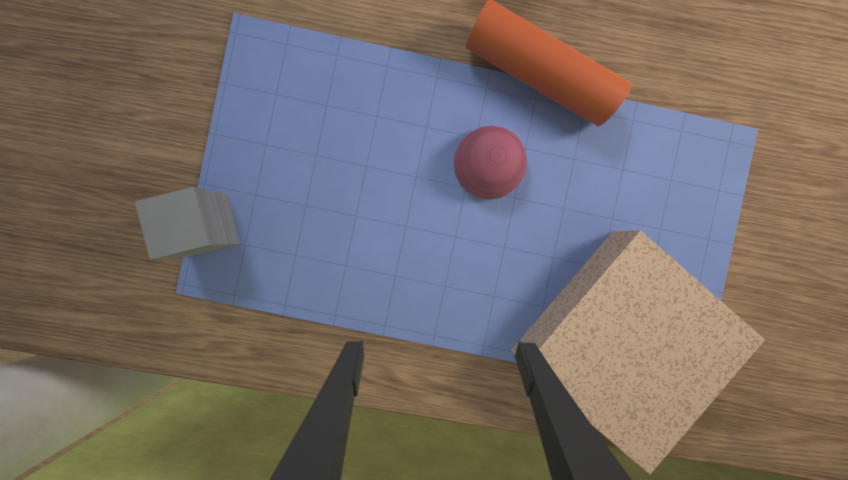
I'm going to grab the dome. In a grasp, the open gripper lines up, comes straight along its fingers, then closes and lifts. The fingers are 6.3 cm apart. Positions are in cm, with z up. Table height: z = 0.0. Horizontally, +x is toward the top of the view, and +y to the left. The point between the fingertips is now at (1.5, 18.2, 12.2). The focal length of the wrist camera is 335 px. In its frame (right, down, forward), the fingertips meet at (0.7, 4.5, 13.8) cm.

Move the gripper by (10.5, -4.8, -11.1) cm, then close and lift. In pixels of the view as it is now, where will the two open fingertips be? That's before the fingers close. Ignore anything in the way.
(452, 156) and (536, 158)

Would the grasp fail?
No
